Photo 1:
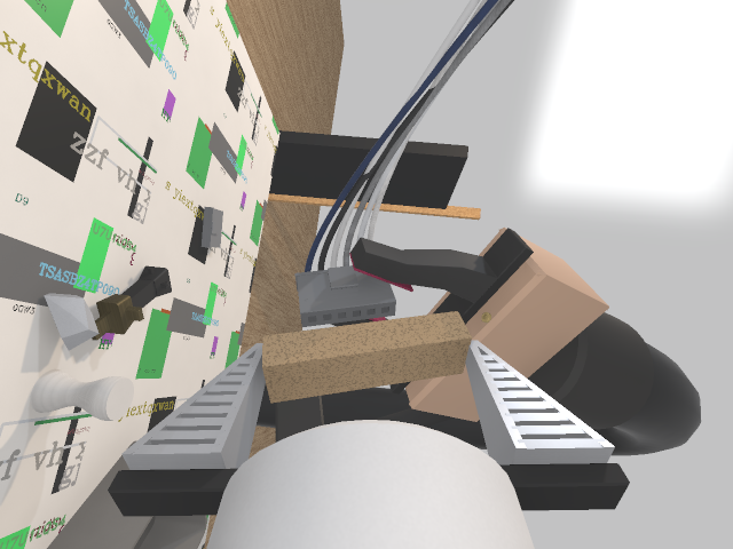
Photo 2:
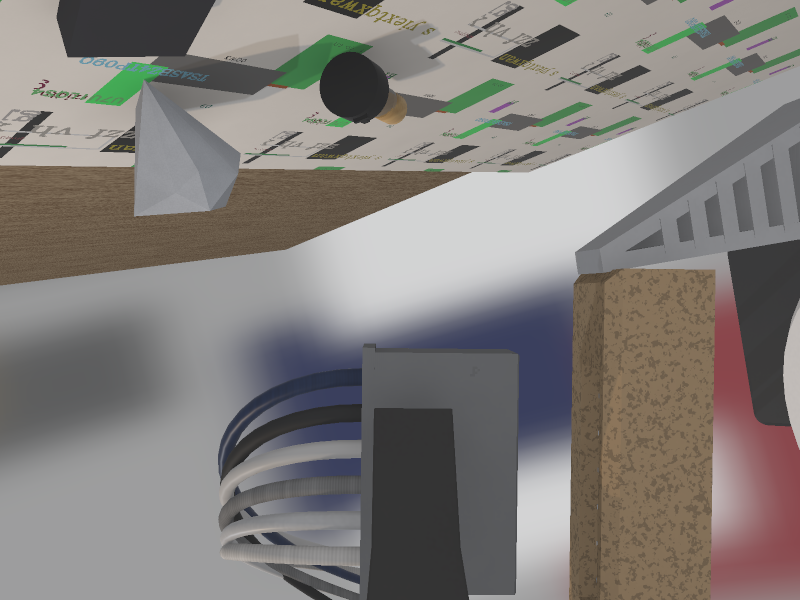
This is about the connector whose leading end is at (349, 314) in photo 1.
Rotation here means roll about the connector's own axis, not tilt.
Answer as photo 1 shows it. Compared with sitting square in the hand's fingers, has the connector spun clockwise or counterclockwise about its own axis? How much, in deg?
31° counterclockwise

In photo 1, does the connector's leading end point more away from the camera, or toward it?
Toward

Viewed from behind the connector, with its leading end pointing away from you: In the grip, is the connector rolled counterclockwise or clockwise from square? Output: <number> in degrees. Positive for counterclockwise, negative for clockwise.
-31
